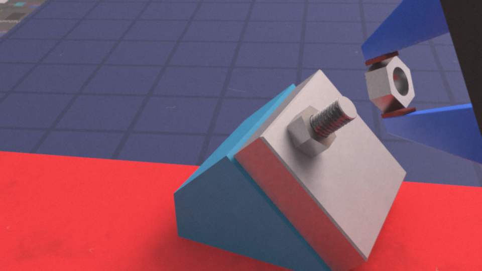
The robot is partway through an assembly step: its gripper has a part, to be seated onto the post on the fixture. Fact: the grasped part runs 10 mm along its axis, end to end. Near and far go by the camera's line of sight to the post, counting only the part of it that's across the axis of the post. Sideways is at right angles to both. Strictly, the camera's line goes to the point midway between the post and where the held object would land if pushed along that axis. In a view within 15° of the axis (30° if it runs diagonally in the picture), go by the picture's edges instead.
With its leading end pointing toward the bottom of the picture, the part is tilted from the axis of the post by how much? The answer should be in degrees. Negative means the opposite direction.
-16
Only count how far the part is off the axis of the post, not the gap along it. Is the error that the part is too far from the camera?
No
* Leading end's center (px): [379, 87]
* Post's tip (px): [348, 107]
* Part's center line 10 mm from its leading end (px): [400, 81]
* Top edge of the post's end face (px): [340, 96]
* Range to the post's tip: 28.0 cm
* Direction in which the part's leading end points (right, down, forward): [-0.72, 0.21, 0.67]
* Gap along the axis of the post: 19.5 mm
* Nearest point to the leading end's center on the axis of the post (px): [382, 84]
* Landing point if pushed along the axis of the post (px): [344, 110]
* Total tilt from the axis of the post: 16 degrees
